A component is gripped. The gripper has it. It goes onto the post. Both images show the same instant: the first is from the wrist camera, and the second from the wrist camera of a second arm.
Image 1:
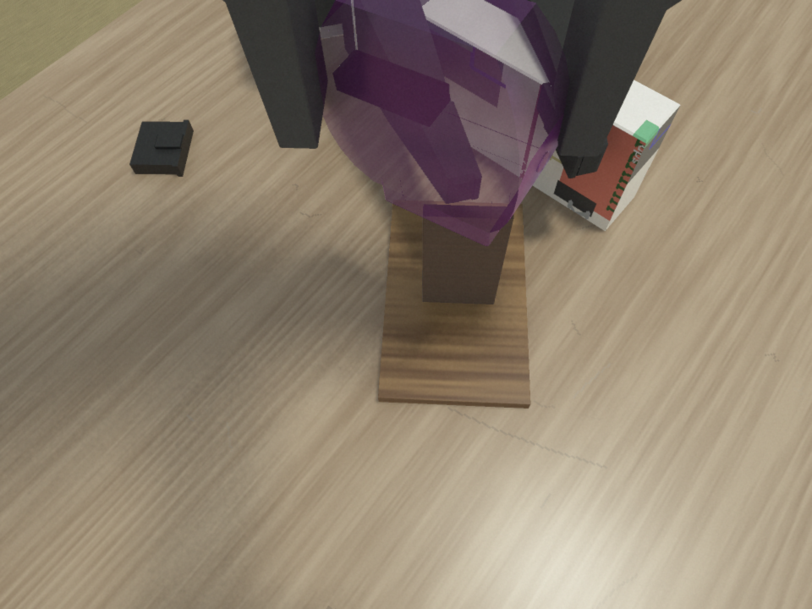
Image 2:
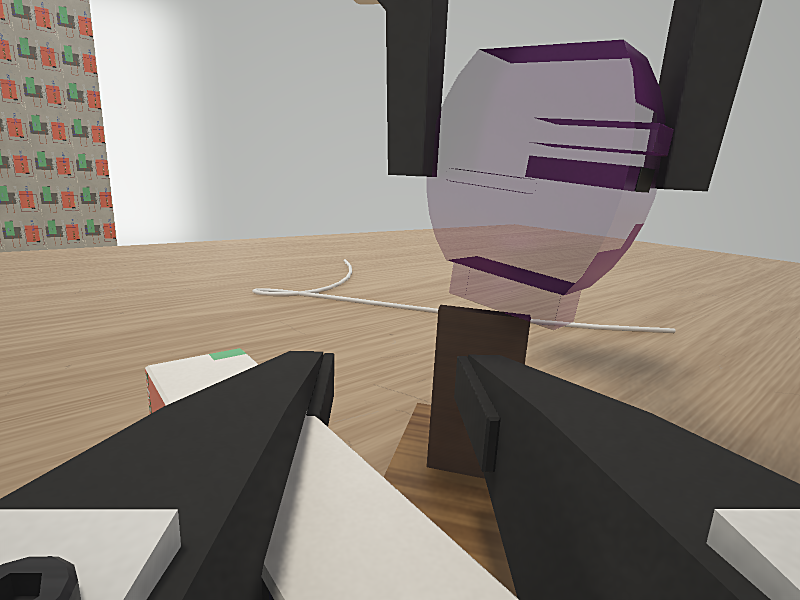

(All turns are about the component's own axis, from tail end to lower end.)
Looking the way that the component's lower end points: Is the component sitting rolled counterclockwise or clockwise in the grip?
Clockwise

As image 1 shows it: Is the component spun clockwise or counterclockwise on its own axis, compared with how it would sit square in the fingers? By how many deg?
Clockwise, 30°

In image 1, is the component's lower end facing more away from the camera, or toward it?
Away
